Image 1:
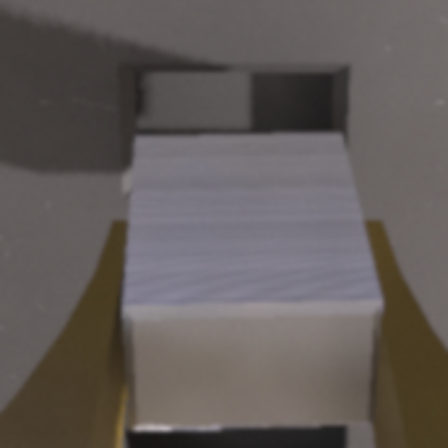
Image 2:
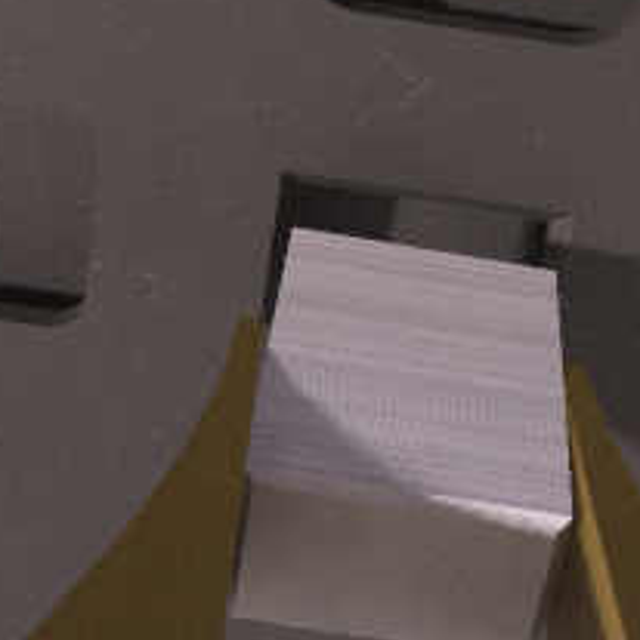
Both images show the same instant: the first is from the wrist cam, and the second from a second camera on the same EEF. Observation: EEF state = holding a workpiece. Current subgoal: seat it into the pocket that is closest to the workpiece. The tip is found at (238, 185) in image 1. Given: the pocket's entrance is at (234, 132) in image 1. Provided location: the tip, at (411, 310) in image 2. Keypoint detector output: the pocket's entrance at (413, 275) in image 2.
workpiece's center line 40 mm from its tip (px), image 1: (252, 366)
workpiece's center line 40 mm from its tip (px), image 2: (392, 567)
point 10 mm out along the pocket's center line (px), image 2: (414, 324)
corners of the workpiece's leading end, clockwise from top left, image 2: (302, 232), (543, 272), (516, 384), (283, 346)
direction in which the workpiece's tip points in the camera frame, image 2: [0.04, -0.49, 0.87]
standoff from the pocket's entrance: 11.0 mm
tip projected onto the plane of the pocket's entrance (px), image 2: (411, 256)
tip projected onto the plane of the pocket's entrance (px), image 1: (239, 147)
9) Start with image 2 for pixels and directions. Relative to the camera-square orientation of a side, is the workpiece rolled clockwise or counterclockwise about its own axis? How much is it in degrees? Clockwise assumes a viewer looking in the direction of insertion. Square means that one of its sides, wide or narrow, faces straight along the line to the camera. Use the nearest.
clockwise, 6.2 degrees
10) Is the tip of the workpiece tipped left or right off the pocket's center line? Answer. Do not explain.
right
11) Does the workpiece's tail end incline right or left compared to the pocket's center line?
left
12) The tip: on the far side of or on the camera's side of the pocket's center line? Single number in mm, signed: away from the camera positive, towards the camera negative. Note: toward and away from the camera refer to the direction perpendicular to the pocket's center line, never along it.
-2.4
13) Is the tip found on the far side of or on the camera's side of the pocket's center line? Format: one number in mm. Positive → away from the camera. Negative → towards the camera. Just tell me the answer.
-2.4
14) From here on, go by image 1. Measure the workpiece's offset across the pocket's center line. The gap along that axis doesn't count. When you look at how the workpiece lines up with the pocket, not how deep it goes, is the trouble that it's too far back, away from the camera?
Yes
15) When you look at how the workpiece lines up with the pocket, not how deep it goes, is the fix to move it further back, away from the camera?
No
